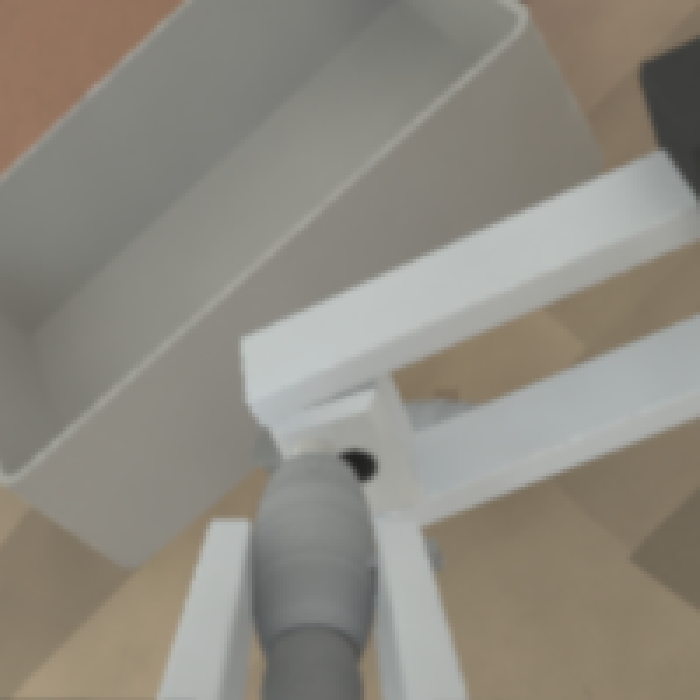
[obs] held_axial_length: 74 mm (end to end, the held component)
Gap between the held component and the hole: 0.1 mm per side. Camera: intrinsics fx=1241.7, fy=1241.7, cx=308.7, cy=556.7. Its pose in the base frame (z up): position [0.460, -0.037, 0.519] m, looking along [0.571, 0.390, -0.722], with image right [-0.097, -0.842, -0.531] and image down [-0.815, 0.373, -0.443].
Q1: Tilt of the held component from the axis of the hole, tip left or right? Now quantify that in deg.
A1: 0.0°

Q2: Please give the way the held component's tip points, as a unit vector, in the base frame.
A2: [0.97, 0.02, -0.23]

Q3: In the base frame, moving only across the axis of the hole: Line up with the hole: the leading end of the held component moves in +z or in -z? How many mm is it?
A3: -z, 5.7 mm

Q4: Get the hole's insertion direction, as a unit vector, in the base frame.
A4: [0.98, 0.00, -0.20]

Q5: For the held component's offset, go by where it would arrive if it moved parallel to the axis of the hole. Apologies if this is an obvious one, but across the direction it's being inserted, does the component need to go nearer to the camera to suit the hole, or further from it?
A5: further

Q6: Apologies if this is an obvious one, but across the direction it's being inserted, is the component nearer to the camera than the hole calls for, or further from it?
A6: nearer

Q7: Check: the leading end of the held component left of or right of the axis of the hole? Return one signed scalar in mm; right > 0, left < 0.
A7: -6.0

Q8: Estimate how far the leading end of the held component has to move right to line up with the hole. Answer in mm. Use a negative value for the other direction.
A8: +6.0
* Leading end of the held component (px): [315, 452]
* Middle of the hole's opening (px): [354, 466]
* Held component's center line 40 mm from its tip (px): [313, 648]
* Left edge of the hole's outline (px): [333, 467]
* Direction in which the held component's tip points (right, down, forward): [0.01, -0.68, 0.73]

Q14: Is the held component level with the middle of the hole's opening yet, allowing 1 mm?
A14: Yes
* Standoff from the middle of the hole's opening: 0.3 mm
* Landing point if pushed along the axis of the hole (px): [315, 451]
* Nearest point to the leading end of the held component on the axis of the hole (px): [354, 468]
